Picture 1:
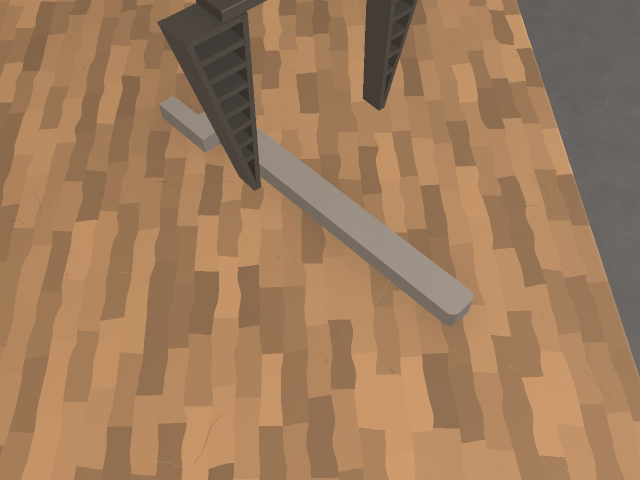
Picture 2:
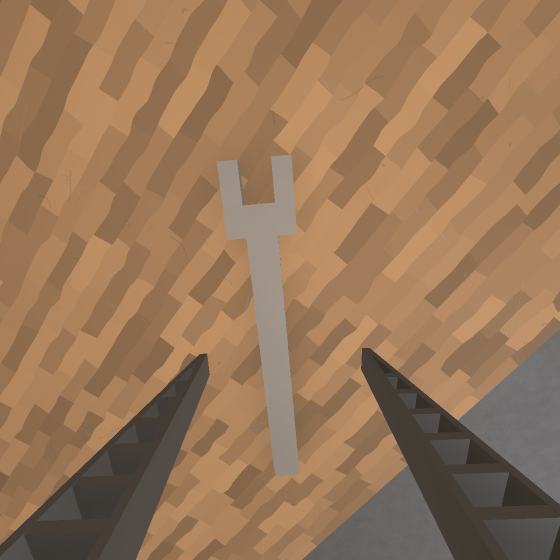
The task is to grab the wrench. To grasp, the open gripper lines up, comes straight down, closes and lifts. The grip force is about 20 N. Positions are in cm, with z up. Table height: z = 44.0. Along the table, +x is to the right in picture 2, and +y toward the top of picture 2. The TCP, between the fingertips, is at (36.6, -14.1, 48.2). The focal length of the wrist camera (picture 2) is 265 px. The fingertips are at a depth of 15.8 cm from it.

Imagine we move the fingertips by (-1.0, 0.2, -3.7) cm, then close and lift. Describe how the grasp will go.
It's held firmly, and lifts cleanly.

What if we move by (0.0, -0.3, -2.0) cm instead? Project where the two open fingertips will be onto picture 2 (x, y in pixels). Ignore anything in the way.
(216, 351) and (352, 346)
